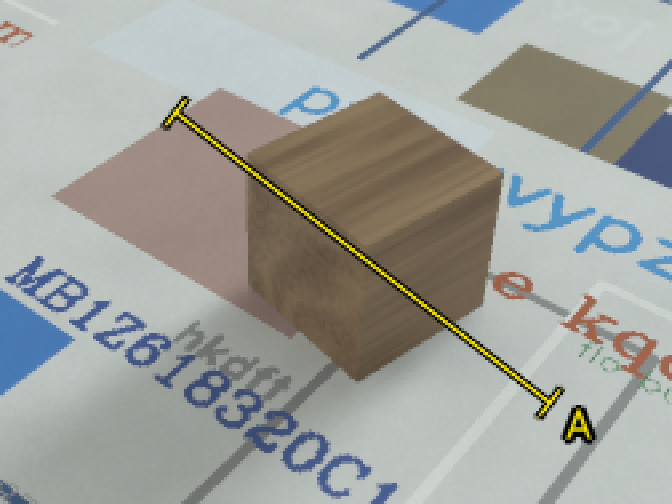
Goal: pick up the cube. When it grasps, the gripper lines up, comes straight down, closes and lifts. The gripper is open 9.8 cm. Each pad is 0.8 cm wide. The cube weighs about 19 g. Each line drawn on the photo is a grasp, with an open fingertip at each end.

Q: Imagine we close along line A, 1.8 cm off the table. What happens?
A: It's held firmly, and lifts cleanly.
